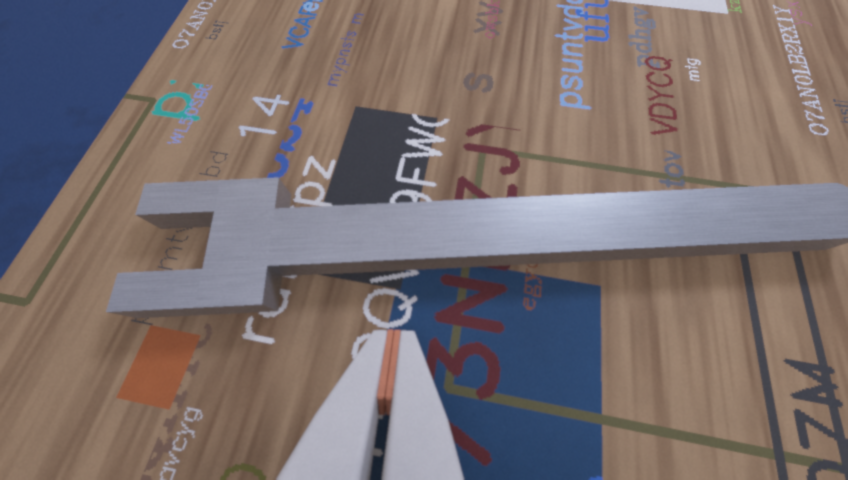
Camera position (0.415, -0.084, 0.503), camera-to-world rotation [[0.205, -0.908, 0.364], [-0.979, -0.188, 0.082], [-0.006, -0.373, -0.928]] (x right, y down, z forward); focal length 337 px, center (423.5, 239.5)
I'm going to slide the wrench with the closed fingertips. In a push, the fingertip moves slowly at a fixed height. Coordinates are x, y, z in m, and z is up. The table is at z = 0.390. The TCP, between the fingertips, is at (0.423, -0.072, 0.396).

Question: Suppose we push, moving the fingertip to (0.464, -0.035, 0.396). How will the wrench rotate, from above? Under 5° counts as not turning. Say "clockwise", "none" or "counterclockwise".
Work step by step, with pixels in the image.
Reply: The push goes from (394, 337) to (321, 201).
In the image, it goes mostly up.
The center of mass is at (463, 234).
The push's line passes left of the center of mass.
Pushing up, left of the center of mass, turns it clockwise.
Answer: clockwise

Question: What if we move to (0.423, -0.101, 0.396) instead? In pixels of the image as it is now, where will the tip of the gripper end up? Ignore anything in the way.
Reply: (489, 358)
